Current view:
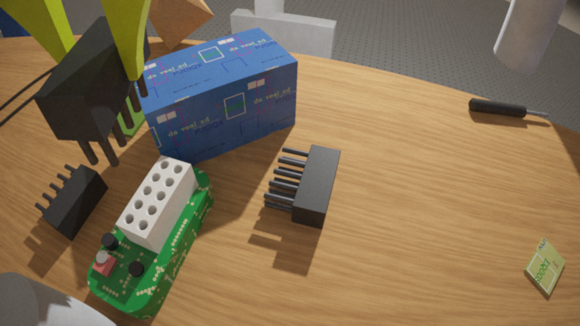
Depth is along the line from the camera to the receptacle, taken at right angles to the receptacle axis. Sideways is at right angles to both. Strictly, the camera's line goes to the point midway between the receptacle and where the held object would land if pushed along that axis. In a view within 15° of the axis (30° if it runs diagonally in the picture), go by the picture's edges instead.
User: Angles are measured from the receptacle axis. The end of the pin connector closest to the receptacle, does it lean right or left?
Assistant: It leans left.
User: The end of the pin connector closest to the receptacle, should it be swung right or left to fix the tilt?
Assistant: It should be swung right.
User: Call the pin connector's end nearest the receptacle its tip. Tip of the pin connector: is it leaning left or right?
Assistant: Left.
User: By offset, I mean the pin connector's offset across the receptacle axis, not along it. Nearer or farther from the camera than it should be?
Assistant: nearer
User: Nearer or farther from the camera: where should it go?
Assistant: farther
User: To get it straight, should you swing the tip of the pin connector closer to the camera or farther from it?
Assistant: closer
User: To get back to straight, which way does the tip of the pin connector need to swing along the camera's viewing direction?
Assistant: Toward the camera
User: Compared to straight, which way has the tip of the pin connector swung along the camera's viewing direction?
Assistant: Away from the camera
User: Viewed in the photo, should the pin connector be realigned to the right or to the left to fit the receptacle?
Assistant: Left
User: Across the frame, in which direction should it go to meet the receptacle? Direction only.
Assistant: left
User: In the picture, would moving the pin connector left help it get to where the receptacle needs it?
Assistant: Yes
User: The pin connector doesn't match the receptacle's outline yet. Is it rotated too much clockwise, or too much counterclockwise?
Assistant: It's rotated too much counterclockwise.
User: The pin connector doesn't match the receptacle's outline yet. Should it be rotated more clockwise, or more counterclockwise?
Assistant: It should be rotated more clockwise.
